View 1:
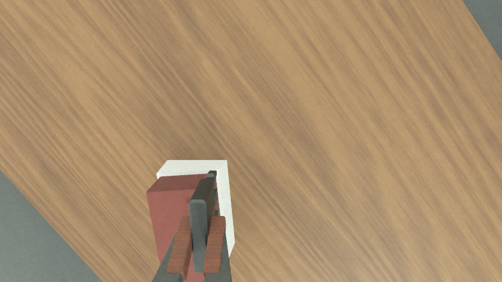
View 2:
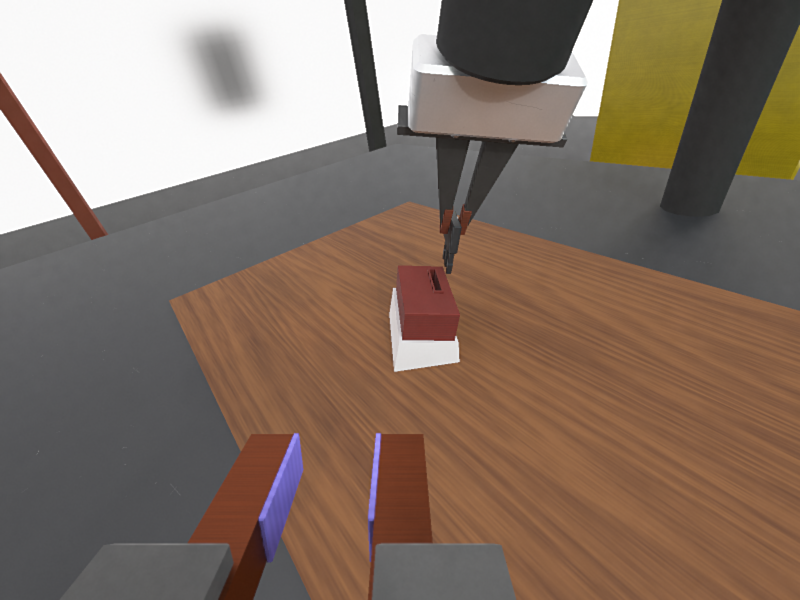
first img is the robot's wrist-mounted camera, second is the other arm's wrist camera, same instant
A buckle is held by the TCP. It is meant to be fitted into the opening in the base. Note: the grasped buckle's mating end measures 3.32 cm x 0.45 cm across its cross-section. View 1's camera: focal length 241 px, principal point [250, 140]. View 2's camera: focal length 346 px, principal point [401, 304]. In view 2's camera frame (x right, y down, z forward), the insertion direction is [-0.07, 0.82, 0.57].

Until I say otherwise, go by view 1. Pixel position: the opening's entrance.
[196, 229]
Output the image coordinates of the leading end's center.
[213, 193]
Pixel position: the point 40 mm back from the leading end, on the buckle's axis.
[200, 233]
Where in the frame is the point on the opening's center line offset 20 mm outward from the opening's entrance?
[188, 250]
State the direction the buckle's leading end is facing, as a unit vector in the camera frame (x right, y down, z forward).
[0.00, -0.25, 0.97]
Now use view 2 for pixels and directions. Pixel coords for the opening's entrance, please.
[435, 279]
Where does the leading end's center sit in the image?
[446, 265]
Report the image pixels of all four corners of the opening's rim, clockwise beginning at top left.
[429, 269], [435, 269], [441, 290], [435, 290]
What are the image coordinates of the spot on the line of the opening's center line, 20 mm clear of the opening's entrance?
[438, 257]
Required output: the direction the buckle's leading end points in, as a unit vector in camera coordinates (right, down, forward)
[-0.07, 0.82, 0.57]
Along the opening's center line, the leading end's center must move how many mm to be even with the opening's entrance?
0 mm
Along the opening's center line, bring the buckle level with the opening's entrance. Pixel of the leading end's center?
[446, 265]
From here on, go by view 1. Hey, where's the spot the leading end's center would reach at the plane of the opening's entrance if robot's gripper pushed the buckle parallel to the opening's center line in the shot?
[213, 192]
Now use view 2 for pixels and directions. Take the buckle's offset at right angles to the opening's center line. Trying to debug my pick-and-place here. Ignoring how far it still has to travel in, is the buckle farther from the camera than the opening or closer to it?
Farther
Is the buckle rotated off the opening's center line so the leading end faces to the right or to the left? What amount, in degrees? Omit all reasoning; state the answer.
0°
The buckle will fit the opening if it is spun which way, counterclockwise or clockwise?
counterclockwise
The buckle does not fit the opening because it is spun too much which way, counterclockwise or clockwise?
clockwise
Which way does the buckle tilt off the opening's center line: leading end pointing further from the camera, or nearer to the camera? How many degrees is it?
0°
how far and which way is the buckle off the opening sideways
8 mm right
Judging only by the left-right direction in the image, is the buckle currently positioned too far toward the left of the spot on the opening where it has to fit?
No
